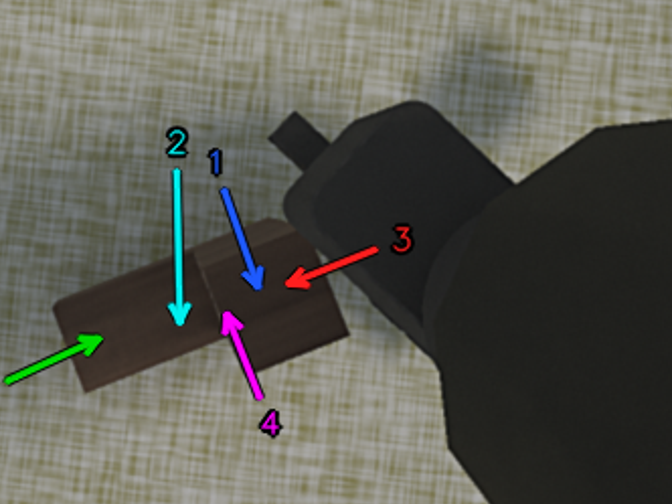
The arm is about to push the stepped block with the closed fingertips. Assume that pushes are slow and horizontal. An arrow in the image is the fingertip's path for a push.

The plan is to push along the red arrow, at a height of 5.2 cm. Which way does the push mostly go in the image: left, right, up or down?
left

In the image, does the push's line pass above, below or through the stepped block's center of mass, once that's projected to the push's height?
Through it

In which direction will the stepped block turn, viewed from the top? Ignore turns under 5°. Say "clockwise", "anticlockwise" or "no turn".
no turn
